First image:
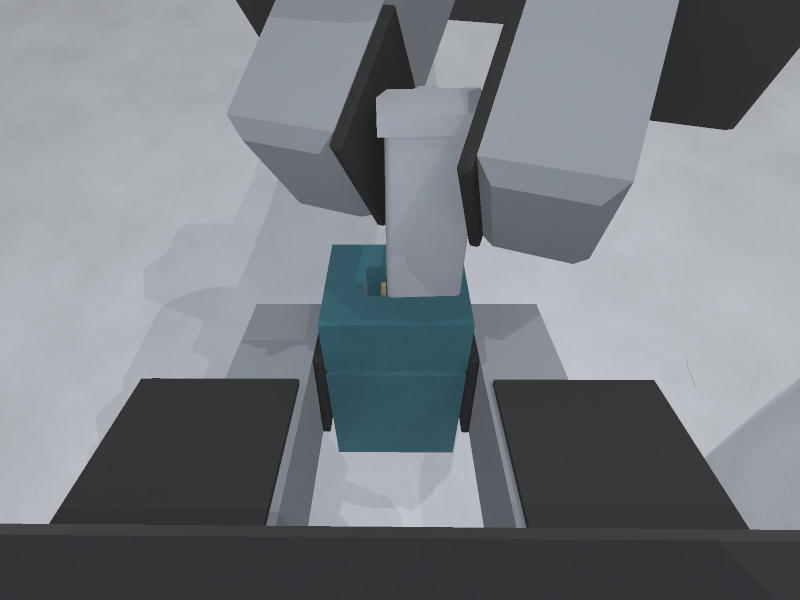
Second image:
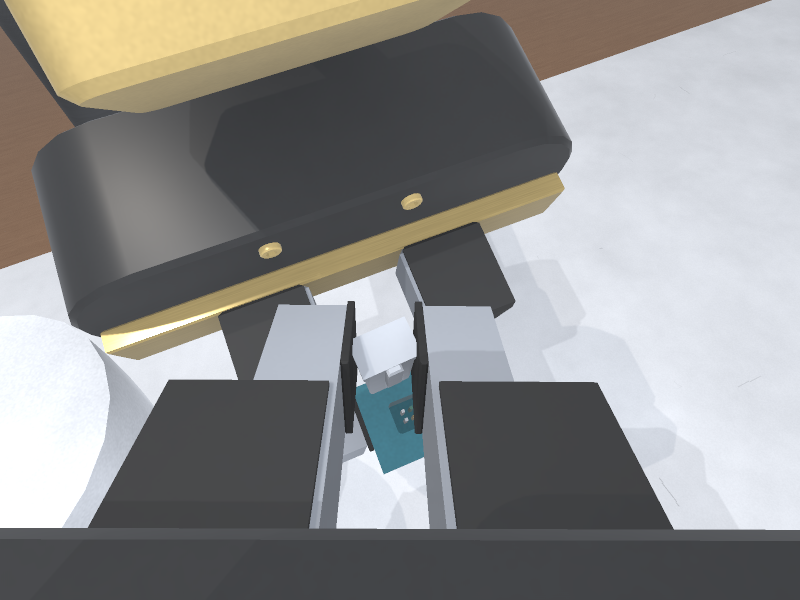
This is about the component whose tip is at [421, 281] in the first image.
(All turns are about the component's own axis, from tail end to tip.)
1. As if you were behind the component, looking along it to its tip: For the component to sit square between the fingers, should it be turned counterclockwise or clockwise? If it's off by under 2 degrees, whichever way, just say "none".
Clockwise
